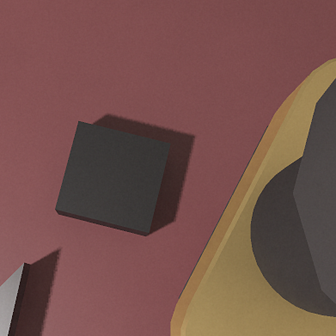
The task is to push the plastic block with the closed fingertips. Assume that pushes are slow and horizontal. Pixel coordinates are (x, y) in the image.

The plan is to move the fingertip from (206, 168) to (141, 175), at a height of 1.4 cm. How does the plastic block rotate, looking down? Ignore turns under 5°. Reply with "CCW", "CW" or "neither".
neither
